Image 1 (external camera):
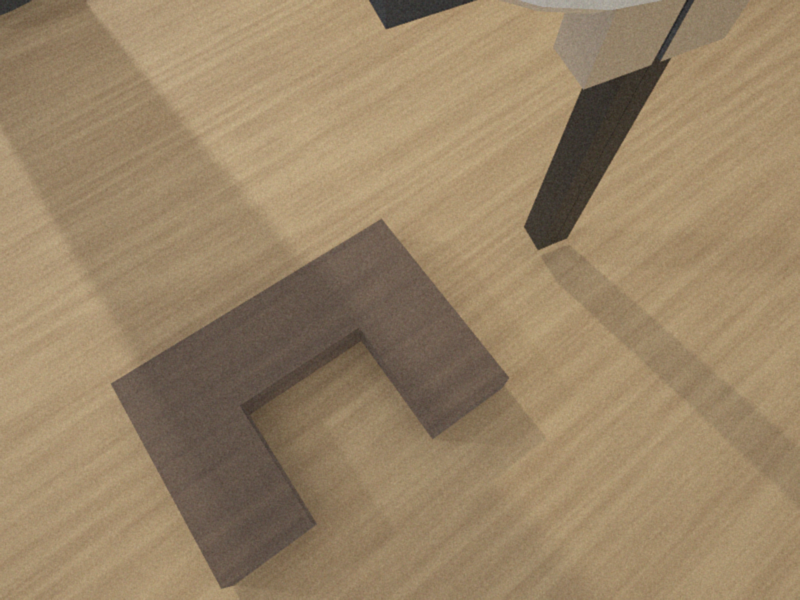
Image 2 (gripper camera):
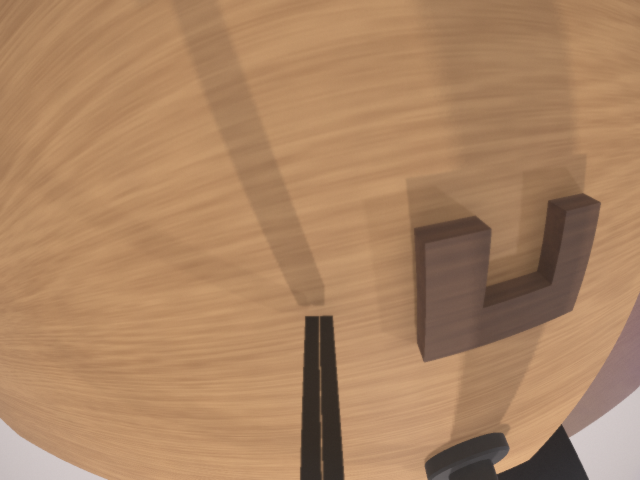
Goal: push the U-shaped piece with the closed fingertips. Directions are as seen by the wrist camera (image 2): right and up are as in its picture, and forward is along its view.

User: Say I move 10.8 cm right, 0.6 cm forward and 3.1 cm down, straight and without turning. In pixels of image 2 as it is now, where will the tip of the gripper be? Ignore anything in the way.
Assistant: (522, 360)

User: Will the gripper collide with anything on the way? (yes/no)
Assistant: yes

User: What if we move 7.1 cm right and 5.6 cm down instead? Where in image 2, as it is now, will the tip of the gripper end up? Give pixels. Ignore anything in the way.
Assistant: (461, 418)

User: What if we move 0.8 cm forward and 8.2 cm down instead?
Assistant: (319, 459)
